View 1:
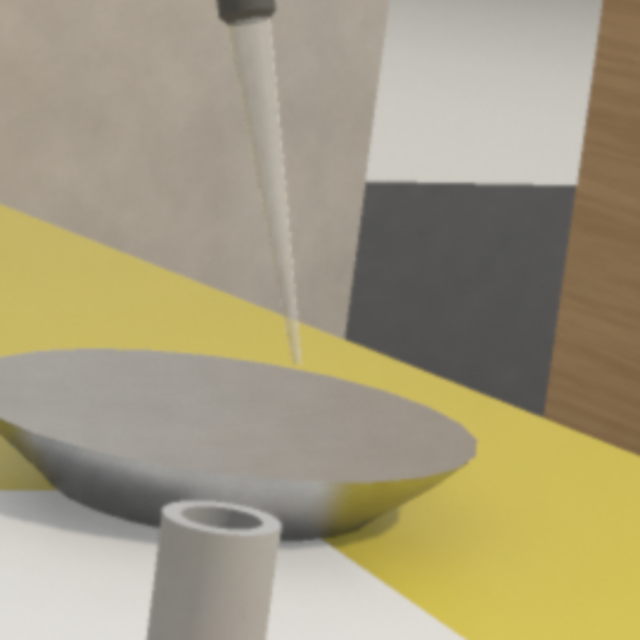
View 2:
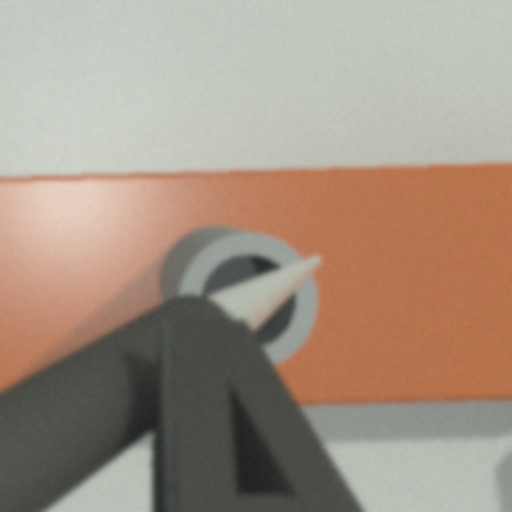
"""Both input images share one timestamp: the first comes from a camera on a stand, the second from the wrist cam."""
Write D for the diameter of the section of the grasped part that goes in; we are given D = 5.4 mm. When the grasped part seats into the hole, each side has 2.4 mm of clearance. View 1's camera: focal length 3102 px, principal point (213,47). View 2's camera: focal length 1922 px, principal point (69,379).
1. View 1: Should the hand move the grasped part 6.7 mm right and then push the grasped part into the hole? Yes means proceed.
No. That move goes the wrong way. Swing the grasped part's rear end 16 degrees right and 13 degrees toward the camera, pivoting on its tip. Move the grasped part 6.7 mm left. Then guide it straight in.
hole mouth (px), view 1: (221,517)
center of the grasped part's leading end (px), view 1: (297,363)
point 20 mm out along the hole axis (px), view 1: (242,359)
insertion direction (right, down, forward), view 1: [-0.13, 0.99, 0.11]
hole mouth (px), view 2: (248,301)
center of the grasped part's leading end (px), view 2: (315,261)
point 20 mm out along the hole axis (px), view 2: (267,313)
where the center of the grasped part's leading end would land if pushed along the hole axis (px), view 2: (291,254)
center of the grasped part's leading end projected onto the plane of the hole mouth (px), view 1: (275,527)
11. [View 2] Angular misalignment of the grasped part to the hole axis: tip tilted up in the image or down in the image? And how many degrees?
6 degrees up
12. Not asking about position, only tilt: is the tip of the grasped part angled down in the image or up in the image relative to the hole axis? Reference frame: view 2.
up
